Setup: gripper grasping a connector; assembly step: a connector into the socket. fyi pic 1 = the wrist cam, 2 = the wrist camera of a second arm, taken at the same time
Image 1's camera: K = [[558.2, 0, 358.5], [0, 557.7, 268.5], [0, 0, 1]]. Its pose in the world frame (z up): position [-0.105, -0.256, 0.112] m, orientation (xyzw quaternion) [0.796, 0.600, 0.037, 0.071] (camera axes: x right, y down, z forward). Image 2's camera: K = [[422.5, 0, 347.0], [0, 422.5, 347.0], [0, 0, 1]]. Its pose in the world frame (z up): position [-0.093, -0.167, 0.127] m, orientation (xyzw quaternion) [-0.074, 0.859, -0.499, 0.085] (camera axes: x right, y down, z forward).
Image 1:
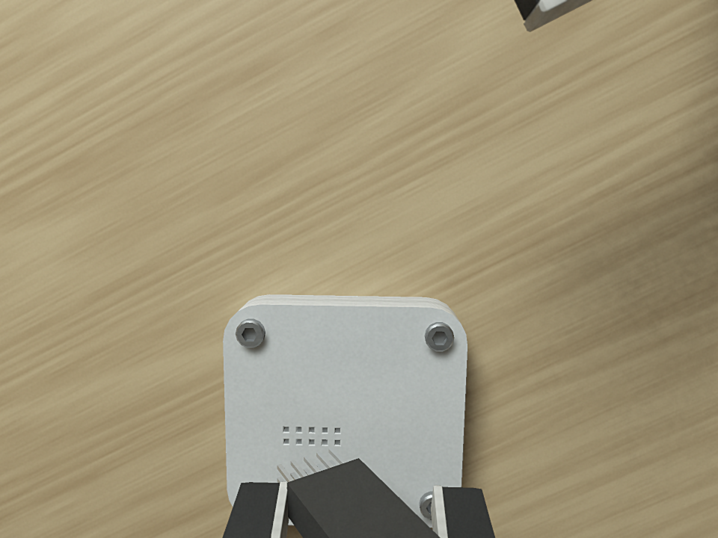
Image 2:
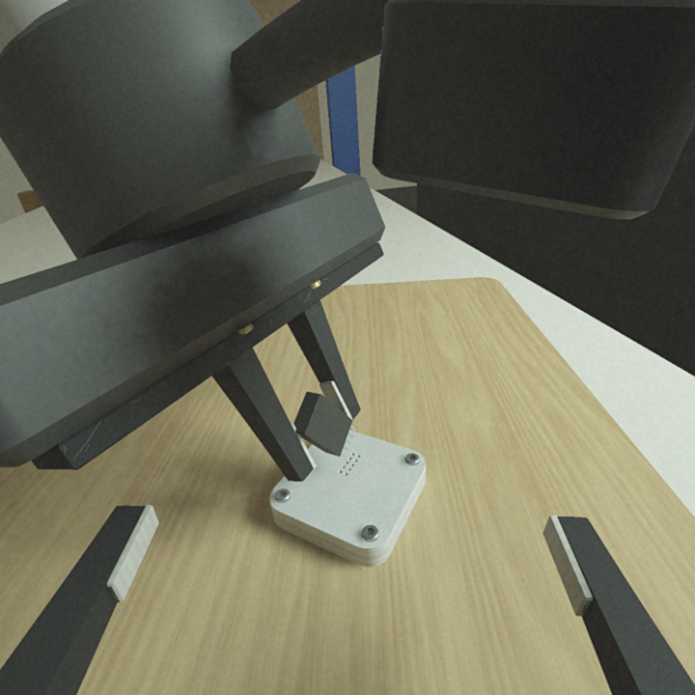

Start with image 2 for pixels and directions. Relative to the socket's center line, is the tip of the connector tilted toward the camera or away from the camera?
away

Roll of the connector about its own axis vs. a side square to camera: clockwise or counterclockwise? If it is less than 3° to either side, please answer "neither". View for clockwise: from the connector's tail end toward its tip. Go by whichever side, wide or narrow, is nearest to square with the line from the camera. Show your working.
Across its tip, its midline runs from (342, 456) to (352, 428)
Square to the camera, that would run from (339, 454) to (356, 430)
So it's rolled about 18° counterclockwise
So: counterclockwise

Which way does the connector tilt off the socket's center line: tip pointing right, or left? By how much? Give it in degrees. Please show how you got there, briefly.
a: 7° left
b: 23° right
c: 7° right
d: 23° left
Tip at (347, 442)
30 mm back along its center line: (306, 412)
If it were straight, that would be at (341, 374)
The difference has a component of 36.6 px left
At about 3.07 px/mm, that's 36.6 / 3.07 = 11.9 mm
Its tail end leans asin(11.9 / 30) = 23° that way, so its tip points right
So: b

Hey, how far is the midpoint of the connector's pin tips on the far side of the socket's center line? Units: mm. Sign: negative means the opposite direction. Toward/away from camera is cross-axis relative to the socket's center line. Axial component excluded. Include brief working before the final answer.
Image 2: tip at (347, 442), socket at (349, 463)
Image 1: tip at (305, 464), socket at (311, 436)
Let g be the gap along the axis, d the offset away from image 2's camera, and s the offset to the right in image 2
s ≈ 0.0 mm
In image 2 it looks 7.7 mm out along the axis: 0.71 g + 0.7 d = 7.7
In image 1 it looks 0.0 mm across the axis (right is positive): -0.7 d - 0.71 s = 0.0
Solving: g = 10.8 mm, d = 0.0 mm
So: 0.0
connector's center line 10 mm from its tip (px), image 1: (333, 496)
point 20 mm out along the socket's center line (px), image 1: (298, 492)
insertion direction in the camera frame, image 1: [0.03, -0.16, 0.99]
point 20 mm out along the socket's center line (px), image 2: (345, 422)
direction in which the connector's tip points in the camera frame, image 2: [0.43, 0.48, 0.77]
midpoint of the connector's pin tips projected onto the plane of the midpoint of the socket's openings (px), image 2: (349, 463)
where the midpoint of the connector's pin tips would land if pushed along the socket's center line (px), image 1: (311, 436)

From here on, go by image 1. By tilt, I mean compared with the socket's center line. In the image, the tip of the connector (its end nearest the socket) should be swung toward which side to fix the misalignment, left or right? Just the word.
right

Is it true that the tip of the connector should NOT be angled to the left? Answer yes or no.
yes
